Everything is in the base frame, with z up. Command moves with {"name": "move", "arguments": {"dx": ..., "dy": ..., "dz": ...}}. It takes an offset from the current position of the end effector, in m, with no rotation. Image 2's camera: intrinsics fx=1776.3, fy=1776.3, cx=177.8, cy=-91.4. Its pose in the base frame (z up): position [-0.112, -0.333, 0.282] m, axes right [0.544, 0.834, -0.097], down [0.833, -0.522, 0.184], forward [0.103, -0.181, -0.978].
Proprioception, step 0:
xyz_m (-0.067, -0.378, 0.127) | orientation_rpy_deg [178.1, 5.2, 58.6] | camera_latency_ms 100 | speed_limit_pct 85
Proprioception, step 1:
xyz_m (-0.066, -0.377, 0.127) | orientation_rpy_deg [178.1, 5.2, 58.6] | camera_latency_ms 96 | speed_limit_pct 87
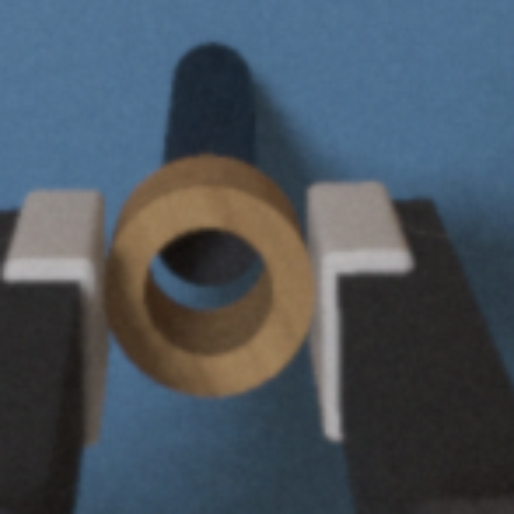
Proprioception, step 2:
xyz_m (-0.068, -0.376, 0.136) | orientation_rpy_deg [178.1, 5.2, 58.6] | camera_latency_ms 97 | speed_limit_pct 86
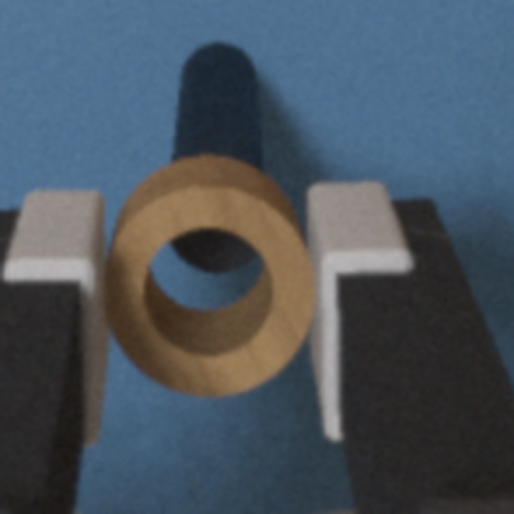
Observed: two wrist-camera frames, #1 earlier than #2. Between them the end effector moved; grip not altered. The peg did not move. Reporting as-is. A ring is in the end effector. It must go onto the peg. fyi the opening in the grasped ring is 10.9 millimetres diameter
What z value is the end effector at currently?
0.136
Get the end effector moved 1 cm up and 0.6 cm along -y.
{"name": "move", "arguments": {"dx": 0.000, "dy": -0.006, "dz": 0.010}}
